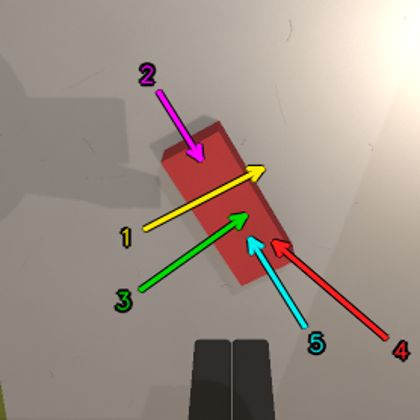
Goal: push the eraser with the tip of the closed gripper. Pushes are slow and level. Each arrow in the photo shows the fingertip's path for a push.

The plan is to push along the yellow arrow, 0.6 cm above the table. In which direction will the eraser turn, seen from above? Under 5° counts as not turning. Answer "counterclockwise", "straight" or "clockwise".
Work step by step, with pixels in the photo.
The push goes from (145, 229) to (261, 168).
In the photo, it goes mostly right.
The center of mass is at (230, 206).
The push's line passes above the center of mass.
Pushing right, above the center of mass, turns it clockwise.
Answer: clockwise
